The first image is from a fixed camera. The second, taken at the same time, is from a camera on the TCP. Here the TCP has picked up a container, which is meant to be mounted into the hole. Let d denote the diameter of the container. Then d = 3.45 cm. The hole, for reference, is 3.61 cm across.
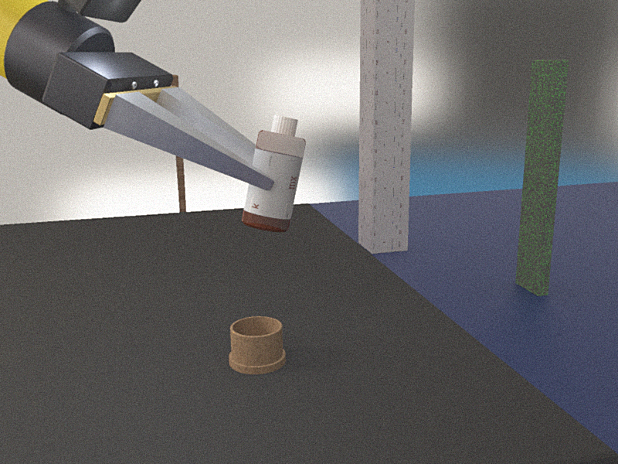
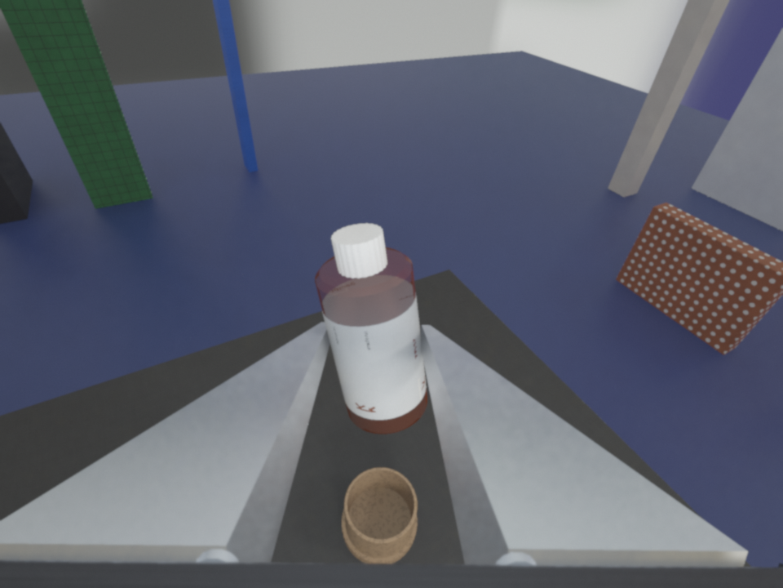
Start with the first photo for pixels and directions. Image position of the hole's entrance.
(256, 326)

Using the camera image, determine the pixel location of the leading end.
(264, 227)

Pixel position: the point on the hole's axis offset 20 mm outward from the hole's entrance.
(255, 301)

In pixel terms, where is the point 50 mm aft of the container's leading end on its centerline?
(278, 159)

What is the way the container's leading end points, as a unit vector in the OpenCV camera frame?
[-0.20, 0.97, 0.14]

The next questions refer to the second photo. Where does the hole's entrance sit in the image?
(380, 502)

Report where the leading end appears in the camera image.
(387, 404)

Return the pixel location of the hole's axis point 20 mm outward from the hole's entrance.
(382, 485)

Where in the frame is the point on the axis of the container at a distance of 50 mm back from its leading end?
(370, 308)

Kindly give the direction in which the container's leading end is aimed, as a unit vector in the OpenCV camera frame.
[0.12, 0.85, 0.52]

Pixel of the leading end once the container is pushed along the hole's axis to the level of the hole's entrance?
(381, 485)

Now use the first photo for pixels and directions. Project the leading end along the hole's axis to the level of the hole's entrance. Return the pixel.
(267, 327)

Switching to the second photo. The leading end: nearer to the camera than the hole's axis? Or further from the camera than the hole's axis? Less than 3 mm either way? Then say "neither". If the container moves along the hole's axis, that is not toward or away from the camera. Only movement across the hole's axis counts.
Further

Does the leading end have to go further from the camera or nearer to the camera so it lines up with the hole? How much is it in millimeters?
Nearer, 9.1 mm

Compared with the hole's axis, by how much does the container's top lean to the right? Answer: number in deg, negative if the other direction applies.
-10

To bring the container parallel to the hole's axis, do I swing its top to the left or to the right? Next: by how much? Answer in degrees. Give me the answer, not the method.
Right, 10°

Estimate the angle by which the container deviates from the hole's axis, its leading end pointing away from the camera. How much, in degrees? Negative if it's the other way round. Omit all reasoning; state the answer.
-10
